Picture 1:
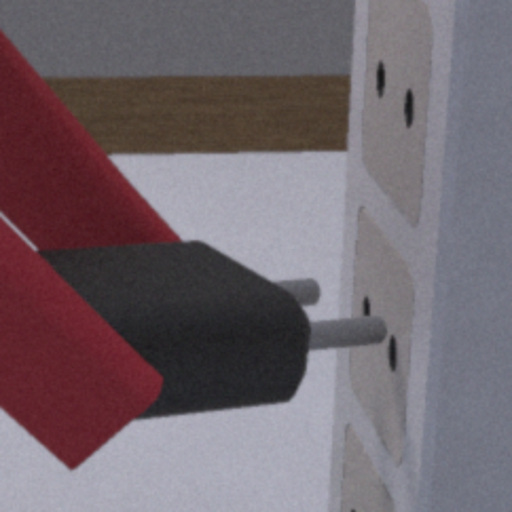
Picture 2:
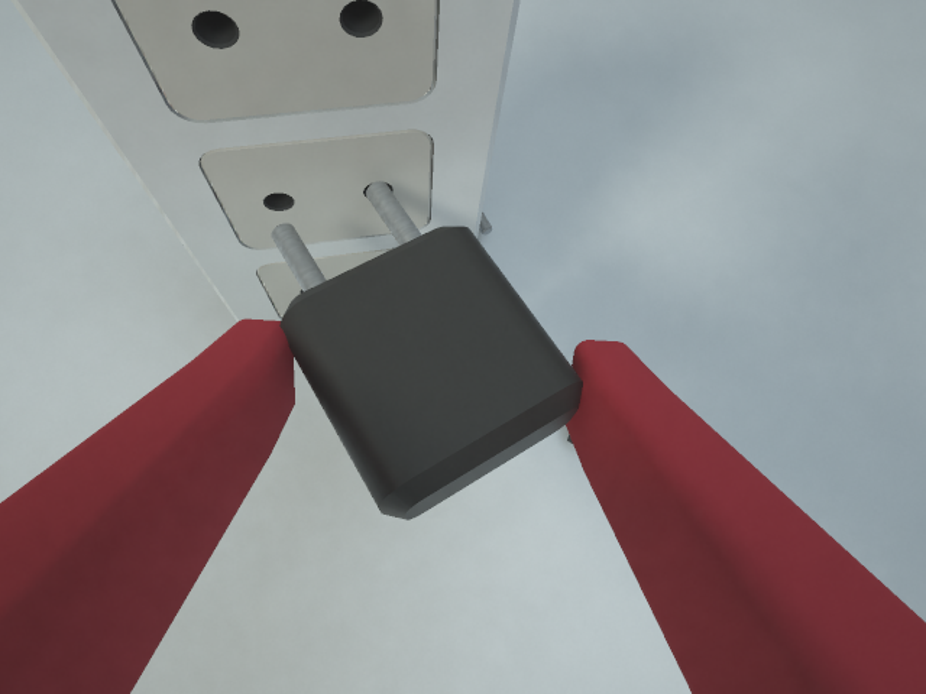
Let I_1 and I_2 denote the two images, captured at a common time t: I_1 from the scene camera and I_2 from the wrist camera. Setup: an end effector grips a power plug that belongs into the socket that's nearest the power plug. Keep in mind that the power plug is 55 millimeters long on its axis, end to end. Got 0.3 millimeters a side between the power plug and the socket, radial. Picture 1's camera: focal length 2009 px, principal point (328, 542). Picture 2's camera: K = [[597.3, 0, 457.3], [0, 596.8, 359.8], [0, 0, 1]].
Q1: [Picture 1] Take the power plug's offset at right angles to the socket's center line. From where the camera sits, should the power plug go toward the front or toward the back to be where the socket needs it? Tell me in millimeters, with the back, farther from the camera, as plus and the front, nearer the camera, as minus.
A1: +1.3 mm
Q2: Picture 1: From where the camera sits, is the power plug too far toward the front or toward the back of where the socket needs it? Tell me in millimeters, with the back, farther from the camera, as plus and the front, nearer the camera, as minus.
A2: -1.3 mm
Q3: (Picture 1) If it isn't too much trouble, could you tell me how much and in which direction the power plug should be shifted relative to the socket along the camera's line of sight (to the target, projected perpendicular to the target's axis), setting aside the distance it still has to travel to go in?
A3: 1.3 mm away from the camera
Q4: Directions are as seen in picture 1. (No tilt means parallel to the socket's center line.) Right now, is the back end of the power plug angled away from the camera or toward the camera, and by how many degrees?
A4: Toward the camera, 21 degrees
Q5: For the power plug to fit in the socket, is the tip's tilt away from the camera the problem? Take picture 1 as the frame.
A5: Yes
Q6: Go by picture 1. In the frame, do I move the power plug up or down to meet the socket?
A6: down
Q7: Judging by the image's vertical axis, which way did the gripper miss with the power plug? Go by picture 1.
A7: Up
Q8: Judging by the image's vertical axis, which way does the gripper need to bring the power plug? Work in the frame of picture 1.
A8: Down
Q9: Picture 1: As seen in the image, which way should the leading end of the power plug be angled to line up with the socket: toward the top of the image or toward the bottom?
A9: bottom
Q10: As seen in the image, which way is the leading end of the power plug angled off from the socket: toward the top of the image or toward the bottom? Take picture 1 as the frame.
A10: top
